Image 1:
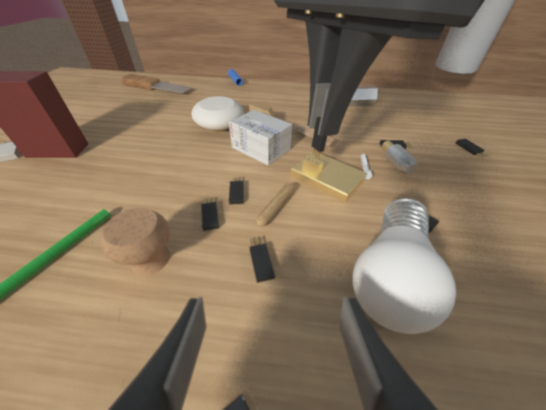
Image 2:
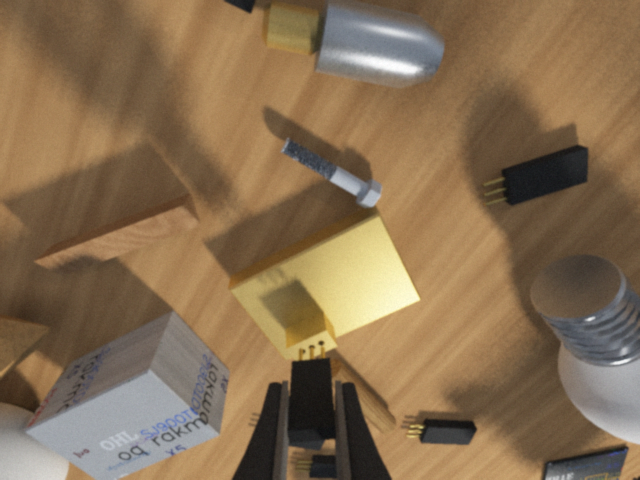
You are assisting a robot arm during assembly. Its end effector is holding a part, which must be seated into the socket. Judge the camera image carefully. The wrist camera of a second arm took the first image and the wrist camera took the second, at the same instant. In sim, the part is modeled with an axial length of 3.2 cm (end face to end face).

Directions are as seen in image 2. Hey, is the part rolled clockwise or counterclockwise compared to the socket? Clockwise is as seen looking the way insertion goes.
clockwise
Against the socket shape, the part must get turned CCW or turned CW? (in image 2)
CCW
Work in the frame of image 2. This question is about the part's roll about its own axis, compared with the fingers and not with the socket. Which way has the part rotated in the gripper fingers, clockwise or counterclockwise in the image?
Counterclockwise
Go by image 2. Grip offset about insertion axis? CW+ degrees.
-6°
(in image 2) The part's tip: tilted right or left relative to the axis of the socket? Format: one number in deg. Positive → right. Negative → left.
4
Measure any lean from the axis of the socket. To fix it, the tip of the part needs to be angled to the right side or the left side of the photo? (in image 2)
It needs to be angled to the left side.
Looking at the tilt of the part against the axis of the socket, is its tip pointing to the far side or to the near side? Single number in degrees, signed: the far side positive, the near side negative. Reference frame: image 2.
6
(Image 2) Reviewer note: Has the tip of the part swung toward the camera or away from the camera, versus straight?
The tip has swung 6° away from the camera.
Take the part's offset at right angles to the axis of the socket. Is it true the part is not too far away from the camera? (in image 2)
Yes
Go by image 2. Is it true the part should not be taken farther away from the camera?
No
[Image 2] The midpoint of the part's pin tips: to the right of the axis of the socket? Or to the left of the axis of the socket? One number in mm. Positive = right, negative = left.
-0.1
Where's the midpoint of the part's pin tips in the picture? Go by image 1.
x=315, y=156
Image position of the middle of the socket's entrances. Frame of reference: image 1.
x=313, y=160
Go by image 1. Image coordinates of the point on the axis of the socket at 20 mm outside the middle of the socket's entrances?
x=316, y=139
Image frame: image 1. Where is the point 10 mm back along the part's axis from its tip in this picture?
x=318, y=146
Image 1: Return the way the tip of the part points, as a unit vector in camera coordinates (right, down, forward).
[-0.07, 0.77, 0.63]
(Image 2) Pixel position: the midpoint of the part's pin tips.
x=311, y=348
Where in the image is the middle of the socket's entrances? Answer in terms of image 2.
x=311, y=347
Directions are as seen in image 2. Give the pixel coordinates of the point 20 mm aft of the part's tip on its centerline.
x=311, y=396
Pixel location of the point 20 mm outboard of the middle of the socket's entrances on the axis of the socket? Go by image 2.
x=316, y=398
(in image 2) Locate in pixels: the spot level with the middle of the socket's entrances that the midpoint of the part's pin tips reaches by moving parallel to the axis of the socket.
x=311, y=342
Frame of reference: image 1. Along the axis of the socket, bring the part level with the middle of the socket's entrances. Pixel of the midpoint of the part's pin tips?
x=315, y=159
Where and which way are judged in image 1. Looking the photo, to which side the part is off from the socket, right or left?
Right
